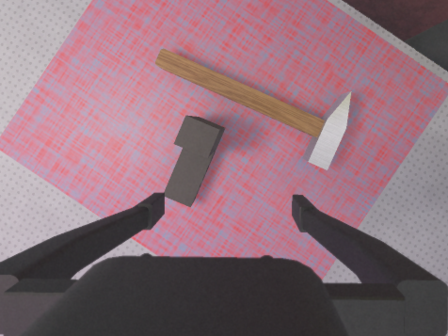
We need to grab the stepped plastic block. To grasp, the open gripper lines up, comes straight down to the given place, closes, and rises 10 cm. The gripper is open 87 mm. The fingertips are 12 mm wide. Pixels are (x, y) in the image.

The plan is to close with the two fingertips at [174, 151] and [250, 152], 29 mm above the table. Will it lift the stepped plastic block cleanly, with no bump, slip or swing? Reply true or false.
false
